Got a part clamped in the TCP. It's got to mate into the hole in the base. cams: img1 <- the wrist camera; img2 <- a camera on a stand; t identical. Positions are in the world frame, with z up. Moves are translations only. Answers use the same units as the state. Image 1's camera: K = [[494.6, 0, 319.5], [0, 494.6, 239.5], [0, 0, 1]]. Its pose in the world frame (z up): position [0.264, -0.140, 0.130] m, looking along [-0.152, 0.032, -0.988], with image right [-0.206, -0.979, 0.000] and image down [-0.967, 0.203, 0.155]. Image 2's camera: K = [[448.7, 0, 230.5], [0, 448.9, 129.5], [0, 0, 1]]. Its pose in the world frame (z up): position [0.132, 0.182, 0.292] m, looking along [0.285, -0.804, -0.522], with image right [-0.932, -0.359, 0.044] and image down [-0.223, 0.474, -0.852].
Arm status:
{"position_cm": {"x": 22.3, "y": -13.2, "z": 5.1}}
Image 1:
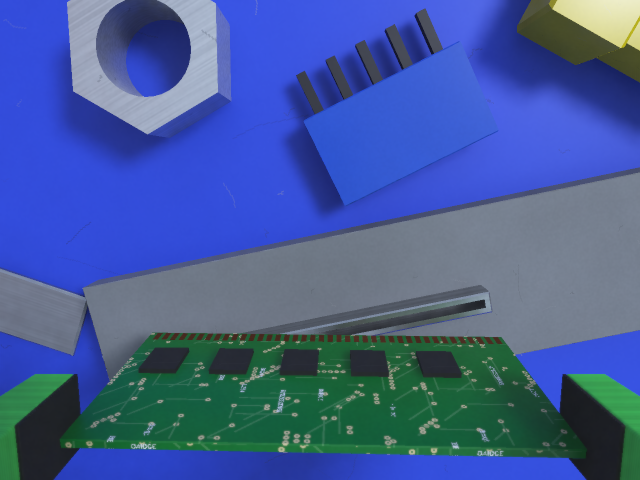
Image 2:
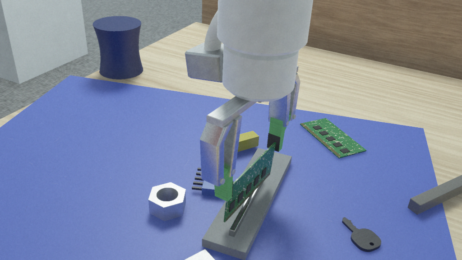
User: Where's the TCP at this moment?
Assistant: {"x": 22.3, "y": -13.2, "z": 5.1}
